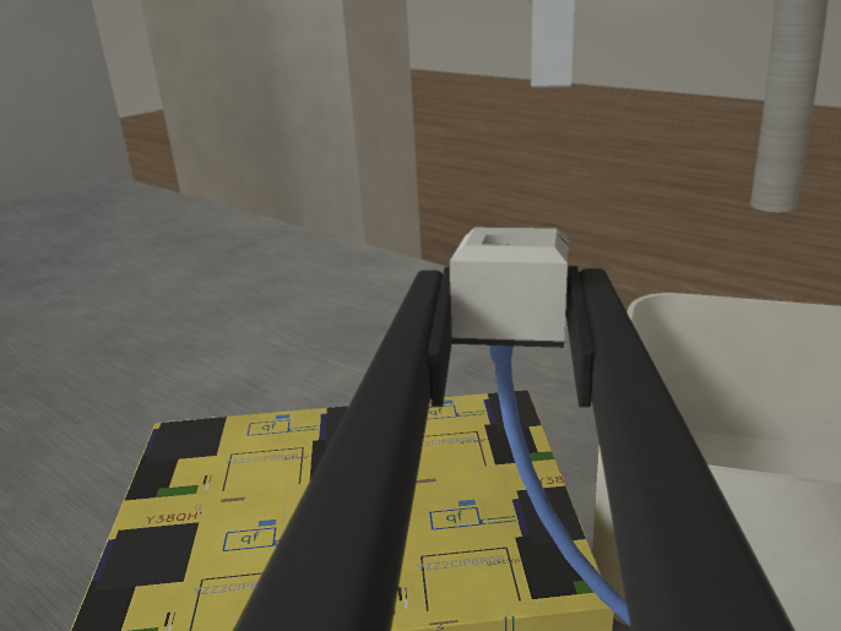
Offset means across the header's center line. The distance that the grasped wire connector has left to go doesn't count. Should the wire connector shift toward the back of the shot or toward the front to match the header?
Toward the back
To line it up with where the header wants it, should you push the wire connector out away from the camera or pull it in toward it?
Push out
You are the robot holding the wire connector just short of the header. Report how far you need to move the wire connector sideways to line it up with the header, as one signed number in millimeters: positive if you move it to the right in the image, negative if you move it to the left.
-8.3 mm
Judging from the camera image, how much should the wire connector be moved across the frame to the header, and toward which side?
8.3 mm toward the left
